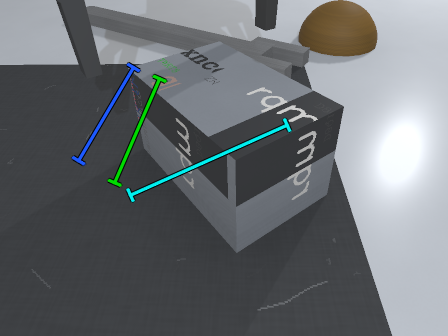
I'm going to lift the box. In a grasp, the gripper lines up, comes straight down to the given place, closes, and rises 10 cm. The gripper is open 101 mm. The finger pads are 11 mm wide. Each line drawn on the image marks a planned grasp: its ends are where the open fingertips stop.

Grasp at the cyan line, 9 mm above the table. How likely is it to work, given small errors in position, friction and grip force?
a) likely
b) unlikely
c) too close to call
a
